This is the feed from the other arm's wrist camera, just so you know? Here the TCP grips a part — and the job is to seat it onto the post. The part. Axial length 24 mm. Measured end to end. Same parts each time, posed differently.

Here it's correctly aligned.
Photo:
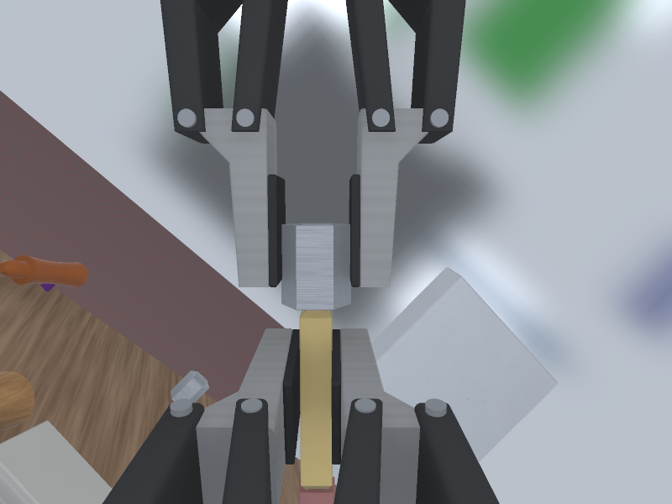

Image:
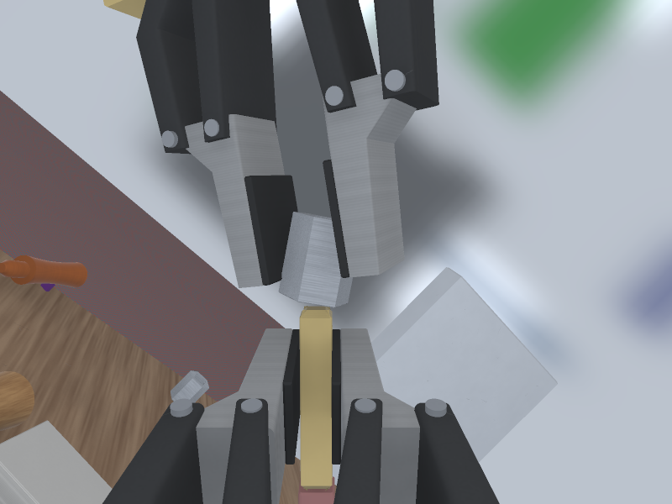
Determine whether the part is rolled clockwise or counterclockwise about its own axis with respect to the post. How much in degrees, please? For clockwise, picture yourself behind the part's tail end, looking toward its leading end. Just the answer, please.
8 deg counterclockwise
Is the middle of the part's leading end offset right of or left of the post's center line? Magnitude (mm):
1 mm left
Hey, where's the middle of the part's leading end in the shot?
(313, 298)

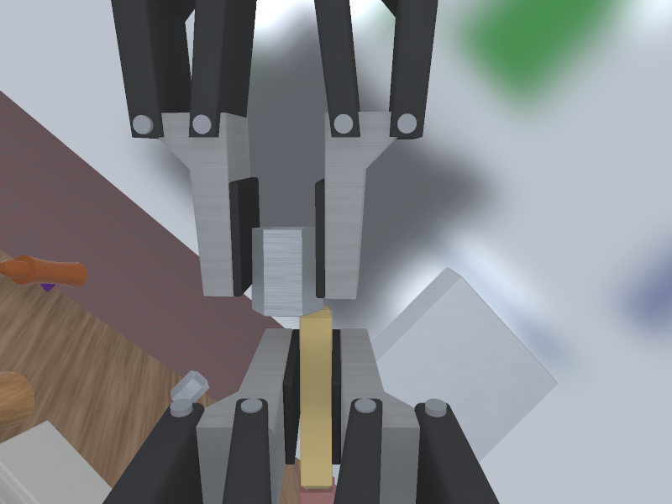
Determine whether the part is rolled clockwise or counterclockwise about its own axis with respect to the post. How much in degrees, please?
2 deg clockwise
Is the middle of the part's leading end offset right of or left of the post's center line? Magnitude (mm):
8 mm left
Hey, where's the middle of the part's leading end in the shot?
(287, 309)

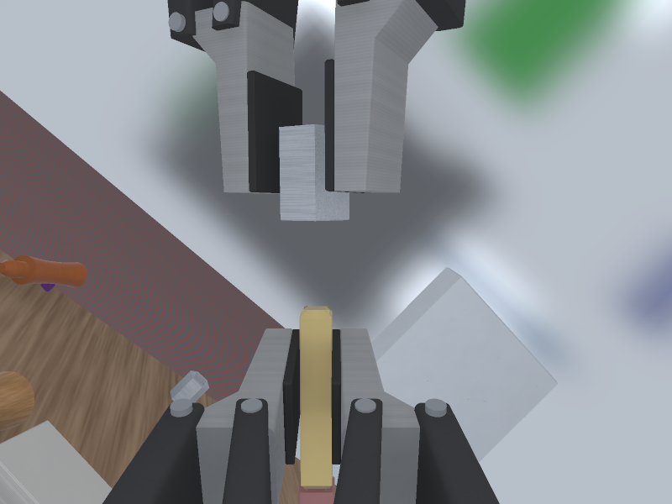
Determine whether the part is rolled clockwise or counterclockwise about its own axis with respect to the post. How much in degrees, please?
27 deg clockwise
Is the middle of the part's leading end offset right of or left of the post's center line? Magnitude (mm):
0 mm
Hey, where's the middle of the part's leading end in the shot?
(314, 219)

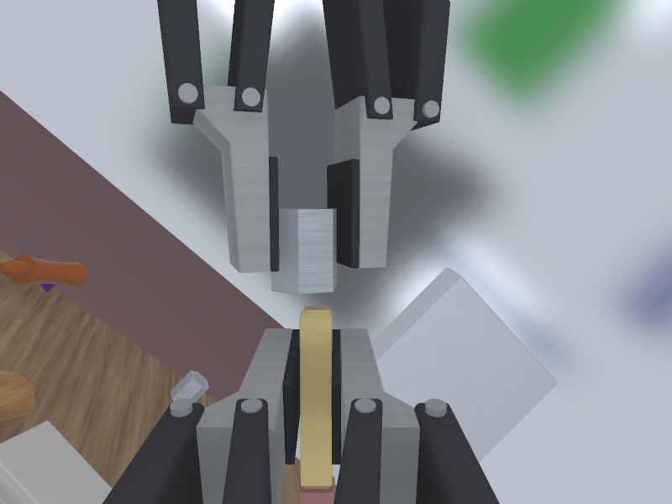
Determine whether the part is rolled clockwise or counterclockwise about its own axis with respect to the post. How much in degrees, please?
24 deg counterclockwise
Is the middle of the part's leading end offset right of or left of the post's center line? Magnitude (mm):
3 mm left
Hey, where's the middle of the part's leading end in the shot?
(305, 288)

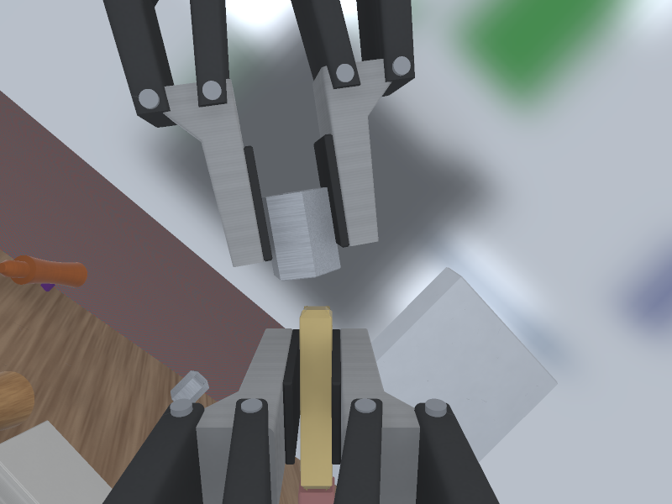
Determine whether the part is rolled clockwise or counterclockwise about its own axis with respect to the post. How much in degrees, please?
13 deg clockwise
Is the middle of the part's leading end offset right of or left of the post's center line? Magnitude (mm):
3 mm left
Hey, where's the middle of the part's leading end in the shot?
(307, 272)
